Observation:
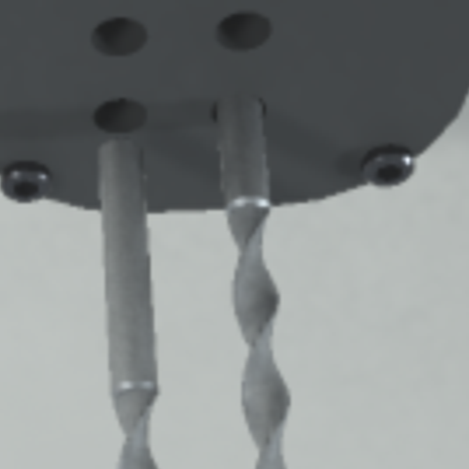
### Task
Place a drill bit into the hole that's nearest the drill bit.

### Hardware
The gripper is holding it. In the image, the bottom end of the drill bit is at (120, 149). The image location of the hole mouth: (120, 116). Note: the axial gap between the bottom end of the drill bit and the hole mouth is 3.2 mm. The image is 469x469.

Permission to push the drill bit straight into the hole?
Yes. It's lined up and straight, so push it straight in.
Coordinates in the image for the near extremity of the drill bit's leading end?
(119, 135)
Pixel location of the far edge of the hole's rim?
(121, 133)
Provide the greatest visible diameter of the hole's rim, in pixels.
54 px
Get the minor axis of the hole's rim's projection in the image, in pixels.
35 px
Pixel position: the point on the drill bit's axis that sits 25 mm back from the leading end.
(137, 438)
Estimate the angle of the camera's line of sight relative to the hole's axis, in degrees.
50 deg
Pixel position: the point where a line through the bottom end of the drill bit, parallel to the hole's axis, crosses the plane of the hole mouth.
(118, 116)
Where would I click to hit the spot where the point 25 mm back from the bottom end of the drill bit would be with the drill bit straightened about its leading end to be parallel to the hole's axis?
(135, 438)
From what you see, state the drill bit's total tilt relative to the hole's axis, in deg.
0 deg
